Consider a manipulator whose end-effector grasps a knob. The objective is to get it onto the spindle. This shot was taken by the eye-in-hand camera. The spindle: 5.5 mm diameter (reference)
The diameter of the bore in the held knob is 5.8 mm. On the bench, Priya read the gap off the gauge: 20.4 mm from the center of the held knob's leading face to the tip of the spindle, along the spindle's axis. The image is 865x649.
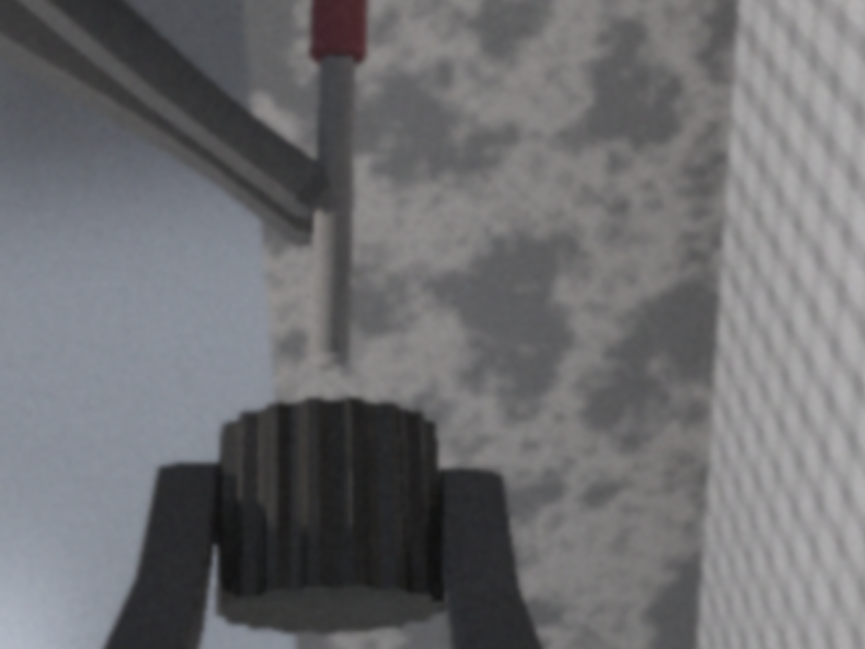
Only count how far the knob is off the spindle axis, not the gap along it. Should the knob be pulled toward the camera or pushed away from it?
pushed

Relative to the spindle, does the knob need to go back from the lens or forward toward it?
Back from the lens, 44 mm.

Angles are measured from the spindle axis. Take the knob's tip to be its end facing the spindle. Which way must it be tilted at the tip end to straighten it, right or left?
right

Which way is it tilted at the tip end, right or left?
left

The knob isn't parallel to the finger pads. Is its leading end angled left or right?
left

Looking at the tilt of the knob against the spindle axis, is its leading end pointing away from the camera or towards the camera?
away

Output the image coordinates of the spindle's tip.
x=329, y=366

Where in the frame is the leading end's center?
x=328, y=432

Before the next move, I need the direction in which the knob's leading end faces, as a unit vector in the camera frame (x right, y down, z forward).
[-0.03, -0.86, 0.51]

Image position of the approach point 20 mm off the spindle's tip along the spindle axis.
x=325, y=519

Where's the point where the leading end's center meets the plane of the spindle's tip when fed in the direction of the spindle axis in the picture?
x=333, y=245
